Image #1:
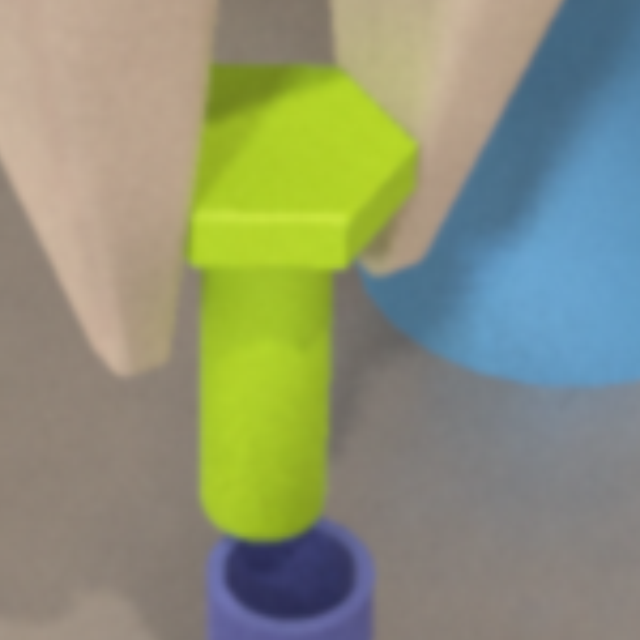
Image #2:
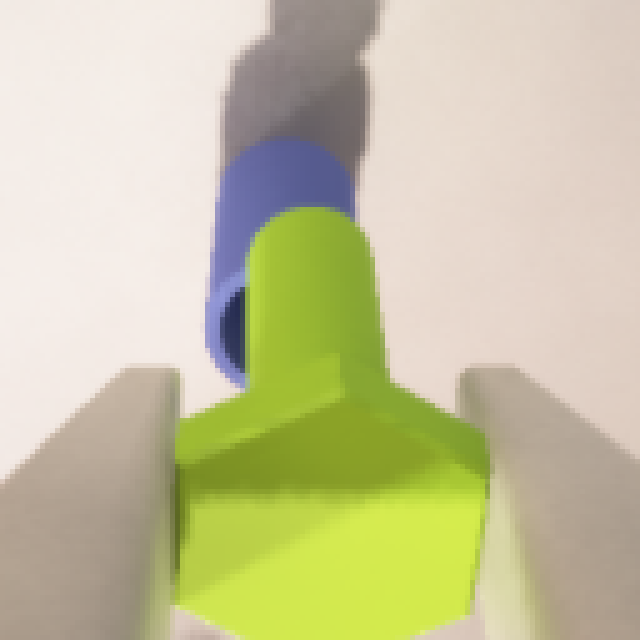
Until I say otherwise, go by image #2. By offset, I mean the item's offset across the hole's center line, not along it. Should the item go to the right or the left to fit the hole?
It should go to the left.

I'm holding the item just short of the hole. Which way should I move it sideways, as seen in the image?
Left.

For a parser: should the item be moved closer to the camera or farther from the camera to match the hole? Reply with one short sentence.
It should be moved farther from the camera.

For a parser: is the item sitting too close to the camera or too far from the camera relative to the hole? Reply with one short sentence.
It is too close to the camera.
